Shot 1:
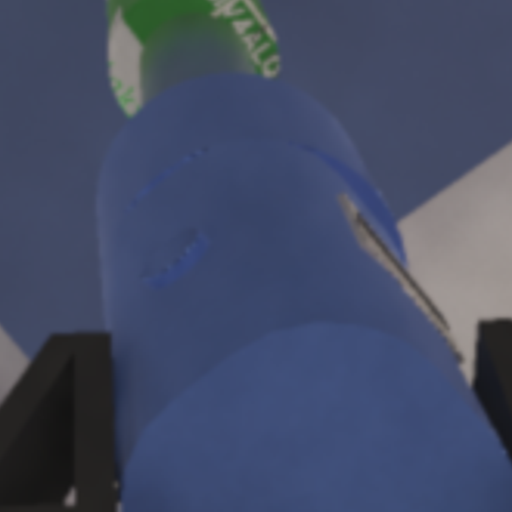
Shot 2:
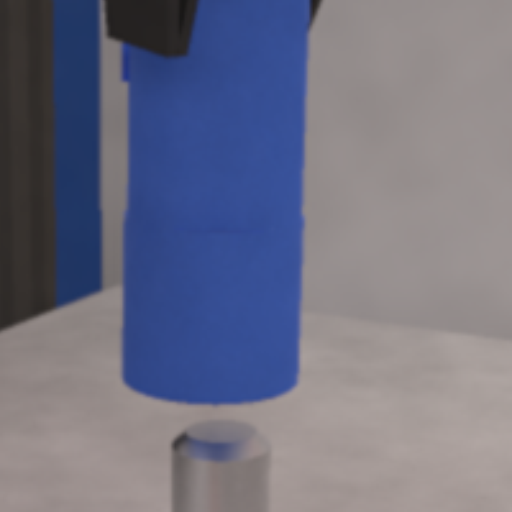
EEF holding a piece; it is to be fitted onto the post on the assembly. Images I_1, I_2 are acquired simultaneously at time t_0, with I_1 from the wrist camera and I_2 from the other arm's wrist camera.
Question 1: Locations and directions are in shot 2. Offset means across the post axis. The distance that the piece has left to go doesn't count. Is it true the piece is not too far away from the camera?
No
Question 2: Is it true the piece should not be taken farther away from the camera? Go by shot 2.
Yes
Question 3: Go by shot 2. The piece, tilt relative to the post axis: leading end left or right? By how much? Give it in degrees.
Left, 1°
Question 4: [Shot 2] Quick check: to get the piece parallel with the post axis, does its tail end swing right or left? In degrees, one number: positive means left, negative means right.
1
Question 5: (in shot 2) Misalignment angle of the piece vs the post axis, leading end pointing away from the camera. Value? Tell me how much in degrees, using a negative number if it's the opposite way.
-1
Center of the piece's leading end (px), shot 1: [231, 203]
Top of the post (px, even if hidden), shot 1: [224, 203]
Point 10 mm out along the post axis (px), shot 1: [231, 235]
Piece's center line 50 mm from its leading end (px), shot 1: [297, 421]
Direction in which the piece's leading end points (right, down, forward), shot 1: [-0.13, -0.37, 0.92]
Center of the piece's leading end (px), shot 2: [210, 379]
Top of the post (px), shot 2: [221, 431]
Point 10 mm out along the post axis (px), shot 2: [222, 362]
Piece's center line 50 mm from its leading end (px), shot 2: [219, 16]
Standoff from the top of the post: 7 mm
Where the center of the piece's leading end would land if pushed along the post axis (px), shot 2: [210, 427]
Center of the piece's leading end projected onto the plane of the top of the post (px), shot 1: [226, 181]
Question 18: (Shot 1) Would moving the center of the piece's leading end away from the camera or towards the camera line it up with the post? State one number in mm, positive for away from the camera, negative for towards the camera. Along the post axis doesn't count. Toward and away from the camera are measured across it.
2
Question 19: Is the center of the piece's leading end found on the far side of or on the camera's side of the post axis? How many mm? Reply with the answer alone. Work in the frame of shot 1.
Camera's side, 2 mm
